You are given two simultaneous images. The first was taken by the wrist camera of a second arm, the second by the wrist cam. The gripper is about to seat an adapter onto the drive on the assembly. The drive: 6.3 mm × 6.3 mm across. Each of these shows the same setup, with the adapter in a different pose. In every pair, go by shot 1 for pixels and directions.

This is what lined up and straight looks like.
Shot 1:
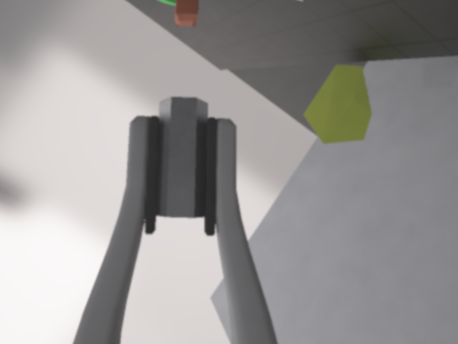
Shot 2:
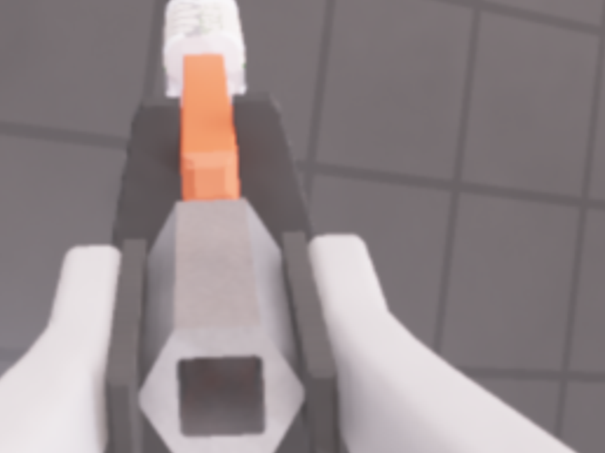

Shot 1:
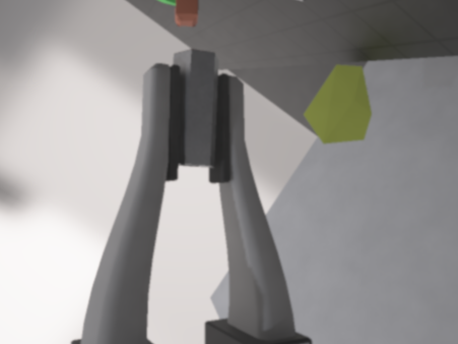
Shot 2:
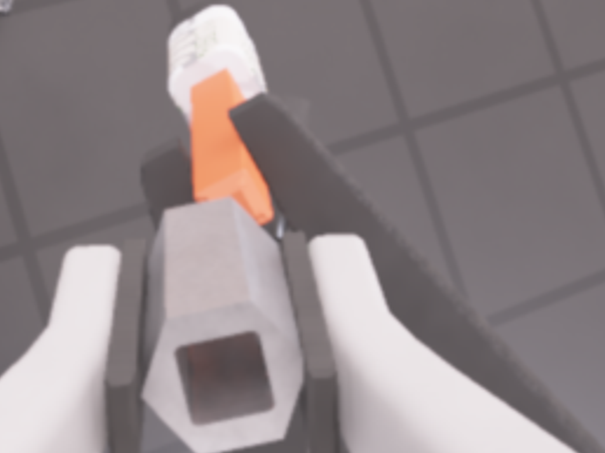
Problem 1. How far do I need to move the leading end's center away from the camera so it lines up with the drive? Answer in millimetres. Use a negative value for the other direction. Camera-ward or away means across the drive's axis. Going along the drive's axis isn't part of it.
0.1
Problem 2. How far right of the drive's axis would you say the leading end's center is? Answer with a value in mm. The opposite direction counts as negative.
3.1
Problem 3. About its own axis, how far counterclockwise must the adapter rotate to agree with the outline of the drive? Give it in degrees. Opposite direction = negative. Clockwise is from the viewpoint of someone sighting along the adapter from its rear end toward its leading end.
16
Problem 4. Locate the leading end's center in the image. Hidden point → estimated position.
(196, 56)
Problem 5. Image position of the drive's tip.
(186, 23)
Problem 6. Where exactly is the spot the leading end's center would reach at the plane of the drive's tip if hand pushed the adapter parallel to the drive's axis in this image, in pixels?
(197, 23)
